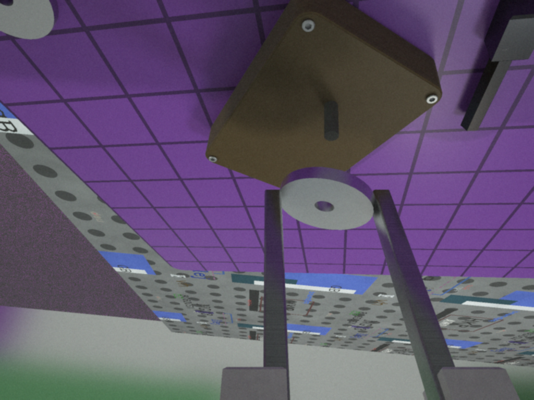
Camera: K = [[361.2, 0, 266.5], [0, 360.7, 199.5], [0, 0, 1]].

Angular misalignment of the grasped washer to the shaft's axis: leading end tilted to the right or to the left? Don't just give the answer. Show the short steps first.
Leading end at (326, 195)
10 mm back along its center line: (322, 214)
If it were straight, that would be at (326, 214)
The difference has a component of 3.8 px to the left
At about 2.33 px/mm, that's 3.8 / 2.33 = 1.6 mm
Its back end leans asin(1.6 / 10) = 9° that way, so its leading end points to the right
Final answer: Right
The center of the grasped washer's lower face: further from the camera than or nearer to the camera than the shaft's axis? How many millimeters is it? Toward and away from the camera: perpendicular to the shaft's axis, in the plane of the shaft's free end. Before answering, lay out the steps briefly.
Leading end at (326, 195), shaft at (331, 136)
Gap along the axis ≈ 25.6 mm
Pushed straight on, it lands at (326, 150)
Its miss has a component of 14.5 px further from the camera
Scale that way ≈ 1.39 px/mm
Offset = 14.5 / 1.39 = 10.4 mm
Final answer: Further, 10.4 mm
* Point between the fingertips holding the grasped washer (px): (325, 197)
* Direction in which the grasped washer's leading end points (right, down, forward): [0.25, -0.83, 0.49]
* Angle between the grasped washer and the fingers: 21°
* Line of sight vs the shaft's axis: 48°
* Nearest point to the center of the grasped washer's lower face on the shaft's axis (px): (331, 182)
